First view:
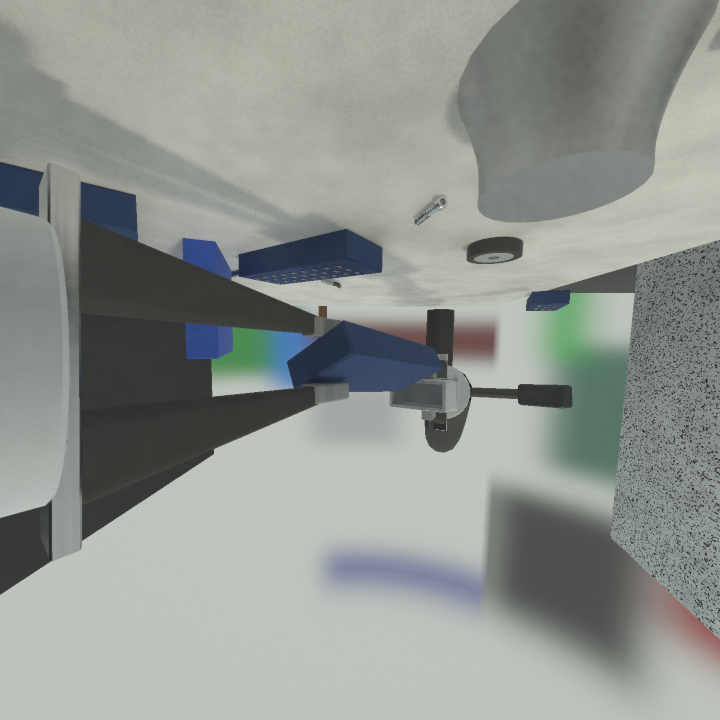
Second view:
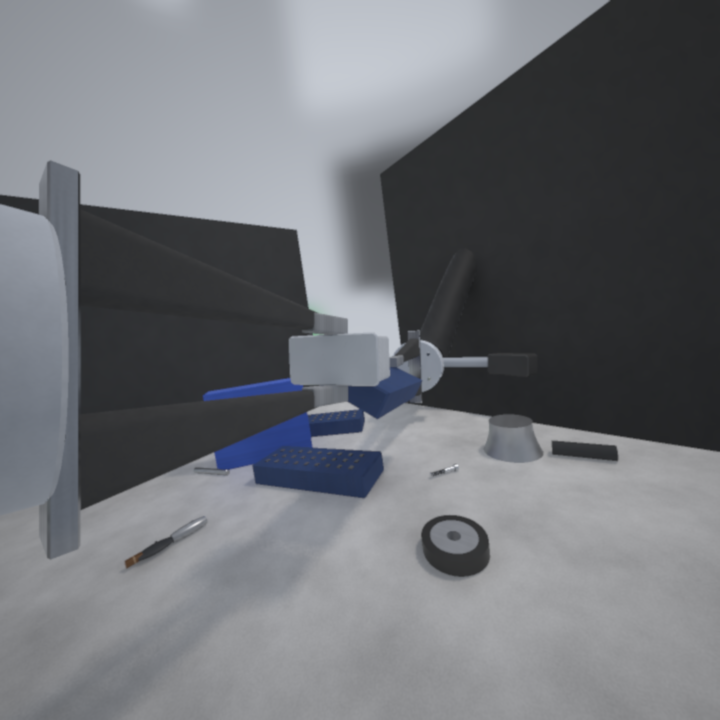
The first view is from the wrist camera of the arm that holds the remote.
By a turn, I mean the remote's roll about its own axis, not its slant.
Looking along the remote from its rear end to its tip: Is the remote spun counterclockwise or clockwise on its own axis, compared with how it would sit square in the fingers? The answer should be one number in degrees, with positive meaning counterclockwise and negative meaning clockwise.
27
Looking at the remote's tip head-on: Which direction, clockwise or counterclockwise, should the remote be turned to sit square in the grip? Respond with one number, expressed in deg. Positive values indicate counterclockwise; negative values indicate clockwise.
27
